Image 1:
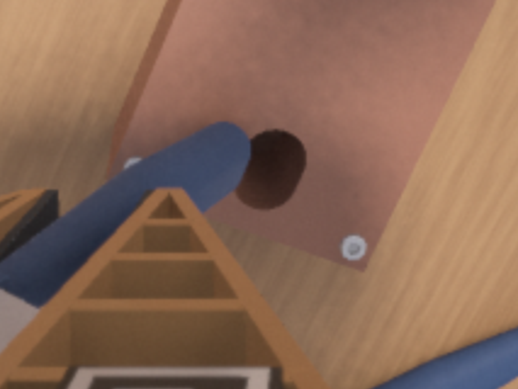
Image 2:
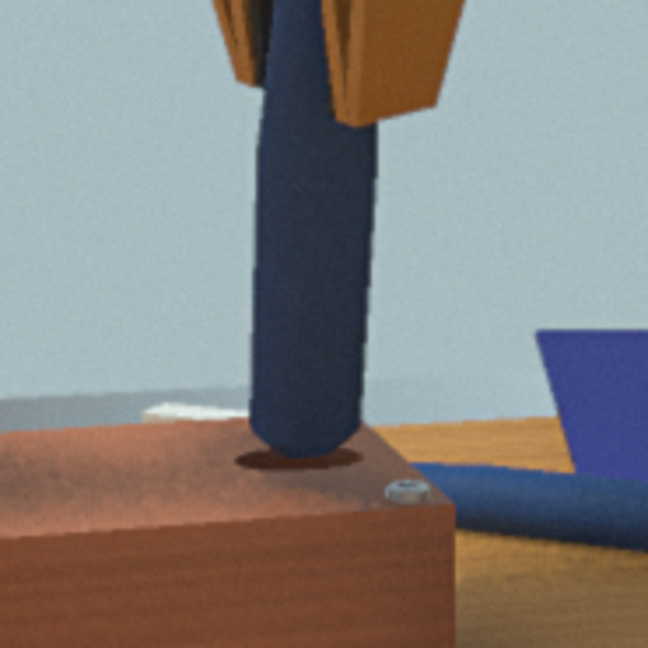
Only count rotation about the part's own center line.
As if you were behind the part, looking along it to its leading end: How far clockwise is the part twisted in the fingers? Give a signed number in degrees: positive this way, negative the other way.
24
